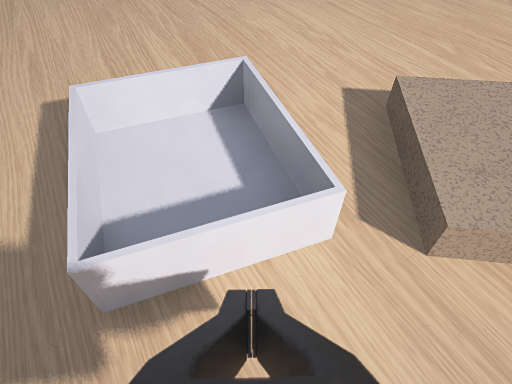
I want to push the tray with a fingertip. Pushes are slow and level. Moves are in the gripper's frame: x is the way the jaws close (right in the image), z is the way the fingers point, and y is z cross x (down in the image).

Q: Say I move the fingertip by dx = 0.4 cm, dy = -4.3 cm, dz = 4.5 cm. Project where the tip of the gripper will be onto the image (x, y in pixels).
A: (256, 197)

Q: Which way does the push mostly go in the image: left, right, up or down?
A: up

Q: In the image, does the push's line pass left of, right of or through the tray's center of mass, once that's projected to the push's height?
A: Right of it

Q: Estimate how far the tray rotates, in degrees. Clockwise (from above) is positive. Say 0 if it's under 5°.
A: -10

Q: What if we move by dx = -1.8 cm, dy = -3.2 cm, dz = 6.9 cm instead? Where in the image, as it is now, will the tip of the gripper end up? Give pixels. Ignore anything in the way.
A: (220, 211)
